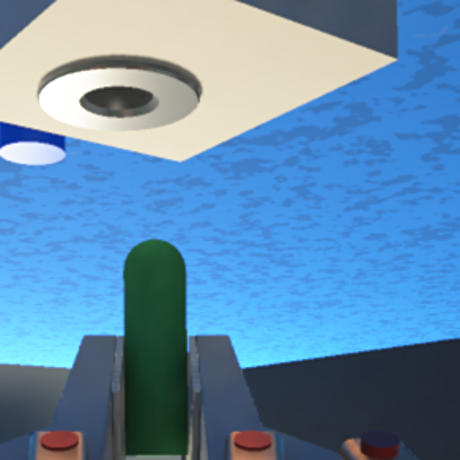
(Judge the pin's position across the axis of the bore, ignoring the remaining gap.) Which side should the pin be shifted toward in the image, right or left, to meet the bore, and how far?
Left, 5.6 mm
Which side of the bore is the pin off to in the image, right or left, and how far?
Right, 5.6 mm
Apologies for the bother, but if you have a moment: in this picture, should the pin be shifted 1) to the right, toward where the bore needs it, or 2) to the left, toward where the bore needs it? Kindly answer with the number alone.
2
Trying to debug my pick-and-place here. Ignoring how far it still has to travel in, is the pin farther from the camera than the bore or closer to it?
Farther
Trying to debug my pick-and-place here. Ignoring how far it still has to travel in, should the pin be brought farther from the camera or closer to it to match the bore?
Closer
